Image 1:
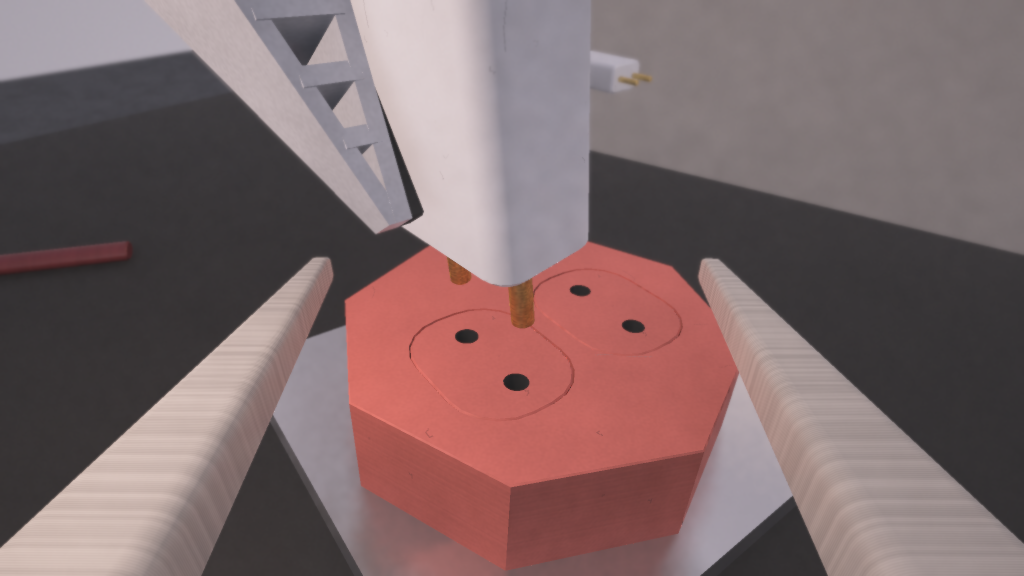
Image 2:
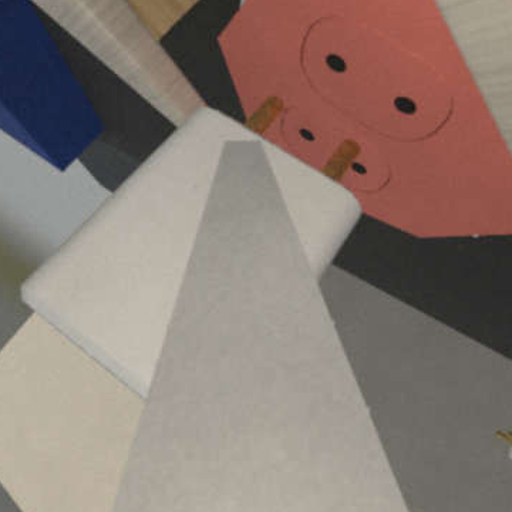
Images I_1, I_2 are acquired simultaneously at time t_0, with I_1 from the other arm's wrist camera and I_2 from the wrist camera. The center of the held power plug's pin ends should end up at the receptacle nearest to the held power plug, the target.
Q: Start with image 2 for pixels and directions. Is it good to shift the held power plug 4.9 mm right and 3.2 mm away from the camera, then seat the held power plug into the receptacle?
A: Not yet. Tilt the held power plug's back end 8 deg away from the camera, pivoting on its leading end. Twist it 4 deg clockwise, as seen from its back end. Then make that move, and push it straight in.
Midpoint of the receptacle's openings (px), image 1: [490, 358]
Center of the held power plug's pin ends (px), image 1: [490, 300]
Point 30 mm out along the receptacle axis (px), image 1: [493, 238]
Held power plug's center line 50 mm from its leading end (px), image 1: [459, 30]
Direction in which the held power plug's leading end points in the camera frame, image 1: [0.07, 0.79, 0.61]
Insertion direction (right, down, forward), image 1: [-0.04, 0.84, 0.54]
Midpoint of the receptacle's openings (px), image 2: [370, 84]
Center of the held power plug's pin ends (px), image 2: [313, 123]
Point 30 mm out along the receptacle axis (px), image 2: [301, 178]
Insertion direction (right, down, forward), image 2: [0.58, -0.75, 0.32]
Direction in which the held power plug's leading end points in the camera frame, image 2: [0.57, -0.70, 0.44]
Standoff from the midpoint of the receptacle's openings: 19.4 mm
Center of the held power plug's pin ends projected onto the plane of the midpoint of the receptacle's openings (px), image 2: [358, 64]
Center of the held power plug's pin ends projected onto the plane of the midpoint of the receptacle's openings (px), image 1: [488, 375]
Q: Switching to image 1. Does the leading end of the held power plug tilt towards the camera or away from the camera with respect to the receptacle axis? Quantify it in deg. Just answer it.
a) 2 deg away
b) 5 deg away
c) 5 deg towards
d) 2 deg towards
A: b
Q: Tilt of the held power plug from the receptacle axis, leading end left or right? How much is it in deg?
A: Right, 6 deg
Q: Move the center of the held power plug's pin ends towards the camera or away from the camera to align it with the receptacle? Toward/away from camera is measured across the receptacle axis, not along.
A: Away
